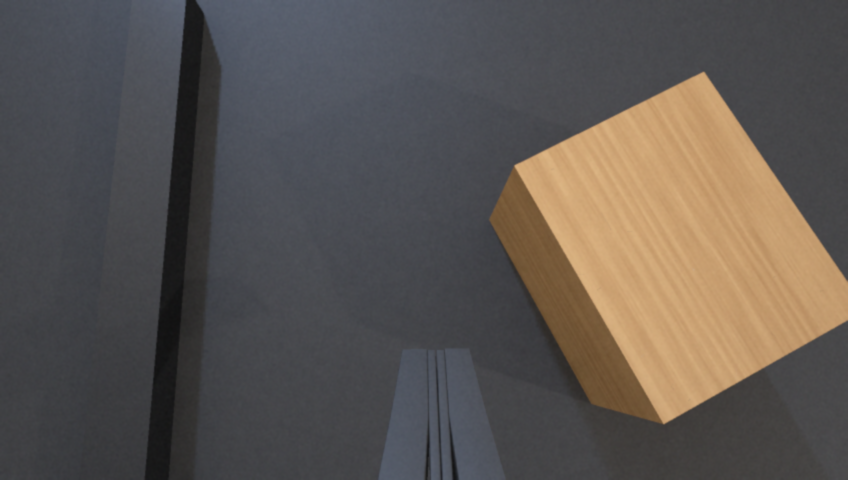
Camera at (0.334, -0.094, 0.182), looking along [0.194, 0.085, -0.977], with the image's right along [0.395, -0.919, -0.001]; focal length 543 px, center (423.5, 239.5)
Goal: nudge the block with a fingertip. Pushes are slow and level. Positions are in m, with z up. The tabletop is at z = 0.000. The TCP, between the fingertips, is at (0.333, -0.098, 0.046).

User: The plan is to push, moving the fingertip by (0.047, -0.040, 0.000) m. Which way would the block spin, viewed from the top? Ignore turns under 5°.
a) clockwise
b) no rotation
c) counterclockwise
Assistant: b

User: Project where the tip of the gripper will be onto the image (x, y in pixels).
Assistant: (653, 255)

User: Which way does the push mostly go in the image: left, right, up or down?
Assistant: right

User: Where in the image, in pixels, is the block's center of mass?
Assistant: (641, 256)

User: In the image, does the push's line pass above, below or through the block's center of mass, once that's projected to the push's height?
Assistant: Through it
